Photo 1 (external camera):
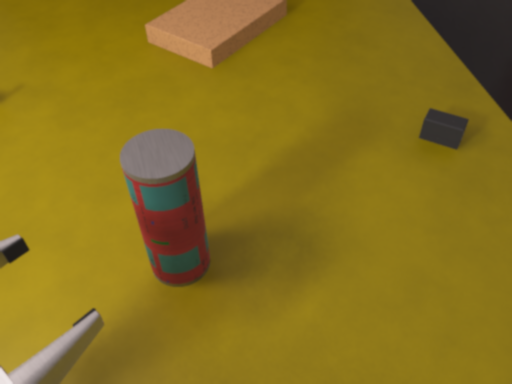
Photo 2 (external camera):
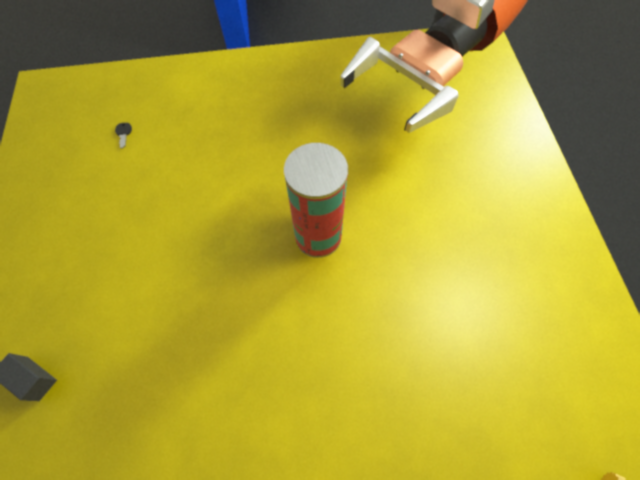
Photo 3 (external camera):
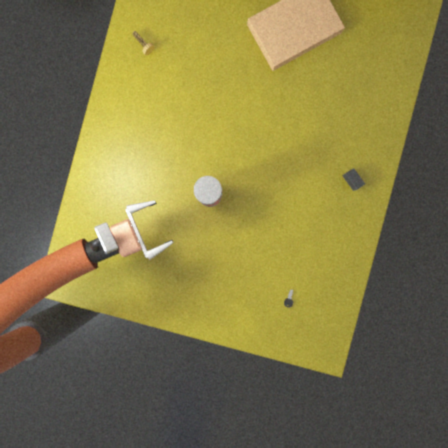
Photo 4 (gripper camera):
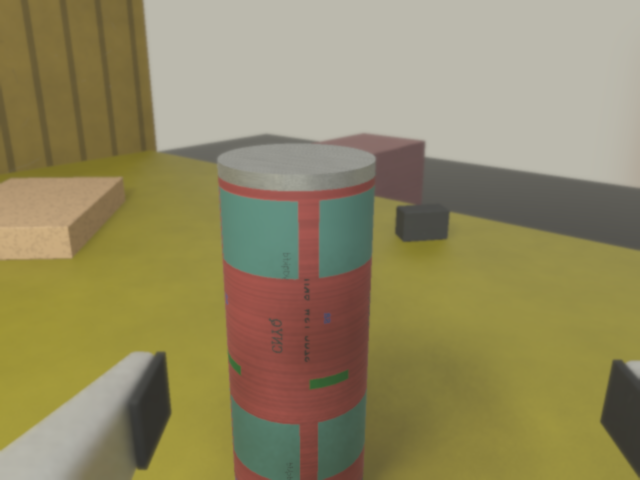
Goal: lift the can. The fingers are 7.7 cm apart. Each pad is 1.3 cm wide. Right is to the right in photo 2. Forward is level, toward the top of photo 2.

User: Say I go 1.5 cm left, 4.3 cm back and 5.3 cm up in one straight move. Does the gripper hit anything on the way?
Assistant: No.
